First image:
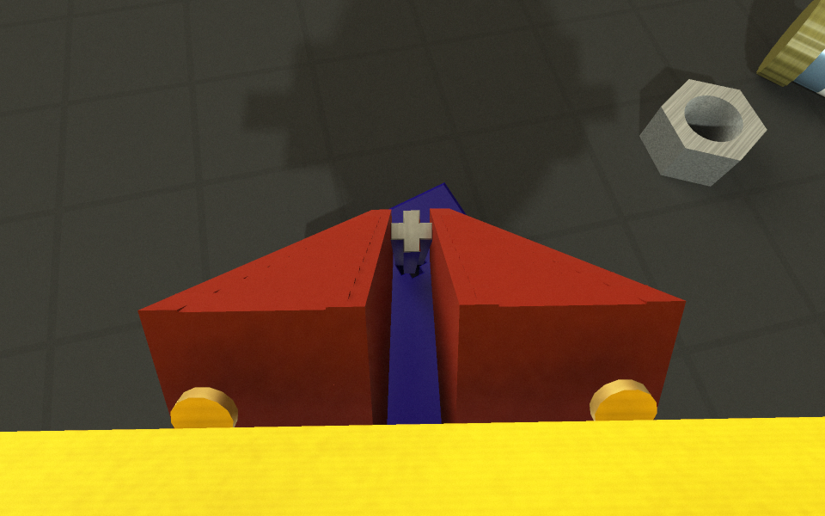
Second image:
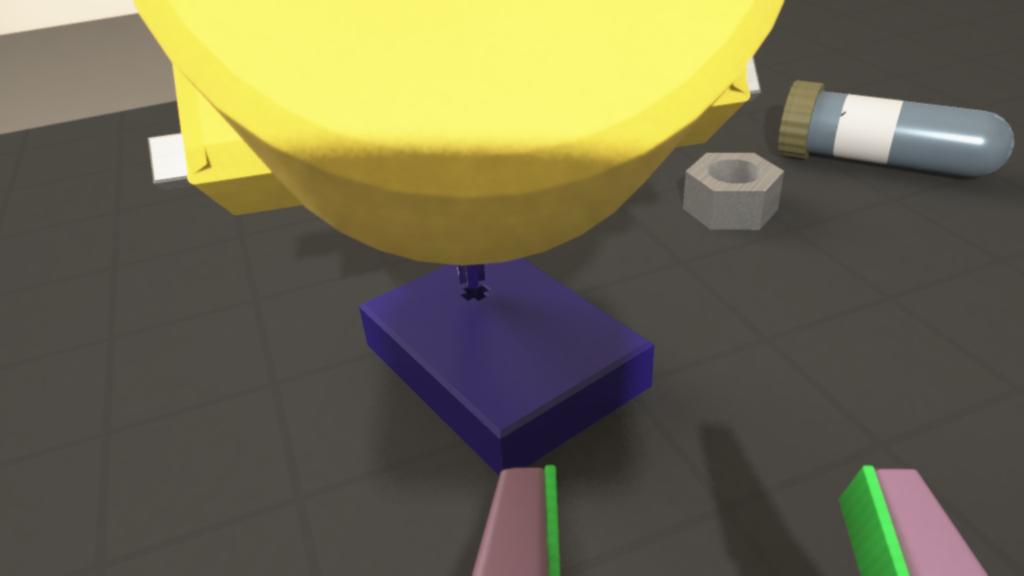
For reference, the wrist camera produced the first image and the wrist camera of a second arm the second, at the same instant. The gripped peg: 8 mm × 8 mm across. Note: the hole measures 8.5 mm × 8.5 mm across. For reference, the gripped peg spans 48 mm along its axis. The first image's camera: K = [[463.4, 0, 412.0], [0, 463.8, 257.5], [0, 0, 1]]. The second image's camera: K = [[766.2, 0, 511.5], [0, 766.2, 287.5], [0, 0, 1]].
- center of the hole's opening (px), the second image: [475, 292]
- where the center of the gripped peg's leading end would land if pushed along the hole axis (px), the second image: [473, 294]
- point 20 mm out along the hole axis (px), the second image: [469, 238]

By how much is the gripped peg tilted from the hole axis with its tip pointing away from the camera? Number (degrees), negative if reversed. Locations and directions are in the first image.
16
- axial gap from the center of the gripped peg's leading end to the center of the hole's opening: 6 mm
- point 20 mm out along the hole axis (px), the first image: [412, 235]

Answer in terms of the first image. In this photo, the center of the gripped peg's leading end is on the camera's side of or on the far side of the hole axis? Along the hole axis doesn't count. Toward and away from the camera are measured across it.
camera's side

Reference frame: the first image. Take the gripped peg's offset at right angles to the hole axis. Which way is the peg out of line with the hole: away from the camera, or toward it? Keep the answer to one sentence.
It is out of line toward the camera.
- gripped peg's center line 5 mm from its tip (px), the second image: [470, 268]
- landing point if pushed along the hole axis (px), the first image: [408, 267]
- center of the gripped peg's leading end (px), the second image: [471, 278]
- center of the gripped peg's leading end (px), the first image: [409, 259]
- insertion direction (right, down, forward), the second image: [0.06, 0.81, 0.58]
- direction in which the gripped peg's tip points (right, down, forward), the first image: [-0.02, 0.12, 0.99]
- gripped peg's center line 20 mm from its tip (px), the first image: [409, 250]
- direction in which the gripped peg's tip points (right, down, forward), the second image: [0.02, 0.62, 0.78]

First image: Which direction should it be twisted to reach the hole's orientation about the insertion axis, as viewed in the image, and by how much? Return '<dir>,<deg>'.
counterclockwise,28

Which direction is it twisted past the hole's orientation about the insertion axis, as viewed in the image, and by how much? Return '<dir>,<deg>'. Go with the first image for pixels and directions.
clockwise,28
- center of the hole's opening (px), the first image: [411, 263]

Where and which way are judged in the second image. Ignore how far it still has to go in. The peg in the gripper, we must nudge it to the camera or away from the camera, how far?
Away from the camera, 1 mm.

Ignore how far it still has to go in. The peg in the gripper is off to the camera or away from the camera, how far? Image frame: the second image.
To the camera, 1 mm.

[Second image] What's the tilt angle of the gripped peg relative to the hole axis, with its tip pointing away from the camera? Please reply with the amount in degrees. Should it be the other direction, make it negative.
16

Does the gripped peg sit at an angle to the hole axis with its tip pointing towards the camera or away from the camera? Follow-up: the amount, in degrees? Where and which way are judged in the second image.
16° away
